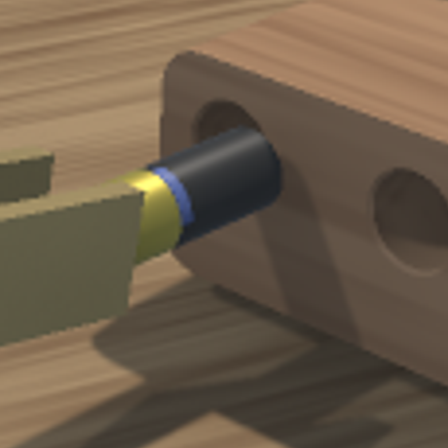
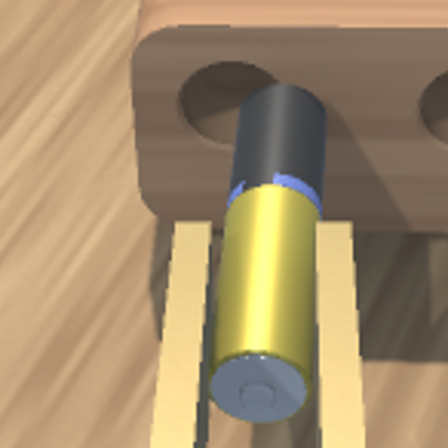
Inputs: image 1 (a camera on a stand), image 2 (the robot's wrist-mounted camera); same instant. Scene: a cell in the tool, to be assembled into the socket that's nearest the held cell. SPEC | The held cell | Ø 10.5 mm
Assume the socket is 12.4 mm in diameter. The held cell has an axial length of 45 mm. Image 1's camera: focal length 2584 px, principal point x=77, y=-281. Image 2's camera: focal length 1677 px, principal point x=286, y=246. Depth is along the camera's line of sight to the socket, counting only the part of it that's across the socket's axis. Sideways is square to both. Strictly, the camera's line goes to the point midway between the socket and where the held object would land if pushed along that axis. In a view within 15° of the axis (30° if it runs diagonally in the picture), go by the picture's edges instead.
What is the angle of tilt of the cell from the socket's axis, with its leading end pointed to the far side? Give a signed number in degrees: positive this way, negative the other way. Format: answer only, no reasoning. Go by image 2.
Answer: 0.1

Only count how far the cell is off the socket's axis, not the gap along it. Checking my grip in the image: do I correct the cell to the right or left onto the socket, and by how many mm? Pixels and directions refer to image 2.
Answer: Left, 6 mm

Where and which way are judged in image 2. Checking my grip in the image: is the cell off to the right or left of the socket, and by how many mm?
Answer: Right, 6 mm

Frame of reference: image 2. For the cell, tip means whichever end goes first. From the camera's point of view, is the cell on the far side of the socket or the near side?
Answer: The near side

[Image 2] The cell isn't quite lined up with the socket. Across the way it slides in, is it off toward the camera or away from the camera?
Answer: toward

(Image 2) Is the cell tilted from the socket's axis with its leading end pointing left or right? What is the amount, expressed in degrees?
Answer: 1.7 degrees right

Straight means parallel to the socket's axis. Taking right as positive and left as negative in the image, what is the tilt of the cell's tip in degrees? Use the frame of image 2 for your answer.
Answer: 1.7°
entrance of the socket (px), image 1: x=230, y=150
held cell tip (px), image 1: x=253, y=166
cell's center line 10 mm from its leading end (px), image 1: x=199, y=190
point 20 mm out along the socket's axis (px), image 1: x=123, y=198
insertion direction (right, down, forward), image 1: [0.69, -0.18, 0.70]
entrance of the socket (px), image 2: x=233, y=107
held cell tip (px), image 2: x=283, y=117
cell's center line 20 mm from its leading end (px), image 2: x=272, y=229
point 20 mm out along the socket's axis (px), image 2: x=224, y=217
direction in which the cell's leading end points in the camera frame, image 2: [0.05, -0.67, 0.74]
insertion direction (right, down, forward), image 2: [0.02, -0.67, 0.74]
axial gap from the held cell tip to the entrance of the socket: 3 mm
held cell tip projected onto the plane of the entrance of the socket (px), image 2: x=283, y=104
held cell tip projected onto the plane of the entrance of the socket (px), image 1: x=267, y=160

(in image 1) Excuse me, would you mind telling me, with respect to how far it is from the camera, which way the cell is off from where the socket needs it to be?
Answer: Too near the camera

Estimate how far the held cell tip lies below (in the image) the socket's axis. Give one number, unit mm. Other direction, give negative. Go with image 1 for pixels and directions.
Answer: 3

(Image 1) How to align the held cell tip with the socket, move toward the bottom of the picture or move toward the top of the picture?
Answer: up
